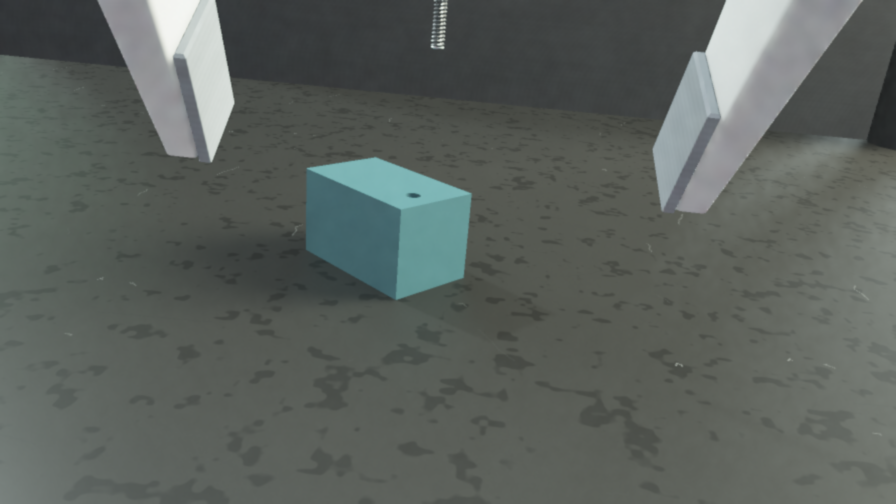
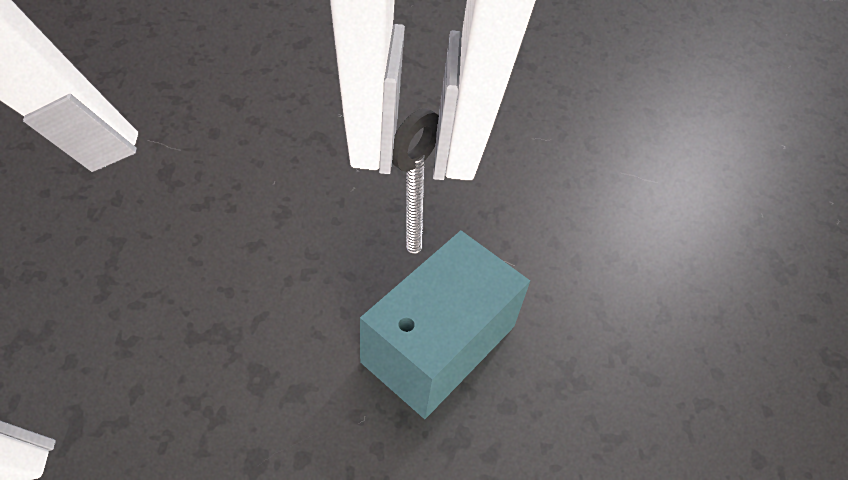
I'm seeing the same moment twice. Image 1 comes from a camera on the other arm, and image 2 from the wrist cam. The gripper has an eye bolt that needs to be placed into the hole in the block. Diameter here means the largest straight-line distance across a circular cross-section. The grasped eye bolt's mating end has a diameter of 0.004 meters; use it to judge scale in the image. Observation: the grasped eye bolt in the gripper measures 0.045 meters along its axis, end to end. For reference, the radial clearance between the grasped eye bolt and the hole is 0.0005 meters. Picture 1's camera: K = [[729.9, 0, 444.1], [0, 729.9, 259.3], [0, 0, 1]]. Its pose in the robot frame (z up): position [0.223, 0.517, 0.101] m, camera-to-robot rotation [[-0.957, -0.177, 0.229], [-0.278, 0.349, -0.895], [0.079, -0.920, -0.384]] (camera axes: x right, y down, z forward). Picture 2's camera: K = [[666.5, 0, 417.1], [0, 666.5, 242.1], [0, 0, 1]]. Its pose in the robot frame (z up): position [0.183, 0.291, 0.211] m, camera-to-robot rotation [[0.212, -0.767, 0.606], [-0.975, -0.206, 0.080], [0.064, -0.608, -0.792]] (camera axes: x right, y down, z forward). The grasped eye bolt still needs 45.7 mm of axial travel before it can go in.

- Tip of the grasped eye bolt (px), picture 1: (437, 47)
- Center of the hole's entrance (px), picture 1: (413, 195)
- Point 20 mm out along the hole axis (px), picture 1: (417, 133)
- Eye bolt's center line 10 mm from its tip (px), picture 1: (440, 12)
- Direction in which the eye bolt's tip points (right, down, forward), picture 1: [-0.08, 0.90, 0.43]
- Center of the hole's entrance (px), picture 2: (406, 324)
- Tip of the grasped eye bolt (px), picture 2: (414, 247)
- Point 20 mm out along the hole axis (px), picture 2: (410, 289)
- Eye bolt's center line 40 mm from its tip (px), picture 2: (415, 132)
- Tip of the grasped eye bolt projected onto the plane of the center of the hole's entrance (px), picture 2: (405, 336)
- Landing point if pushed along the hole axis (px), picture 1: (426, 197)

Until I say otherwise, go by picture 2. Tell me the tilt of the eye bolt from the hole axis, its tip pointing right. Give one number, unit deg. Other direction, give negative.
3

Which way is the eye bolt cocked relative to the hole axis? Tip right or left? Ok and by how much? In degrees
Right, 3°

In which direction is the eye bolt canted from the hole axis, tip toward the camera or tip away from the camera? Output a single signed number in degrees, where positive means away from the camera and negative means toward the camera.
1

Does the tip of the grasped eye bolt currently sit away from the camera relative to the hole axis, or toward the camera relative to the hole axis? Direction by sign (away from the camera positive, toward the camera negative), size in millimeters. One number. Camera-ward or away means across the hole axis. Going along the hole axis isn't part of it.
-4.4

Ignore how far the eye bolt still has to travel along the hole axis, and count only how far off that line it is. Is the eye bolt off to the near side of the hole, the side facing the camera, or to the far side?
near

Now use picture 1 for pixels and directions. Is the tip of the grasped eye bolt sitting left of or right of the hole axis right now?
Right

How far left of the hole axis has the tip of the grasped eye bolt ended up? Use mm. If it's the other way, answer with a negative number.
-4.3
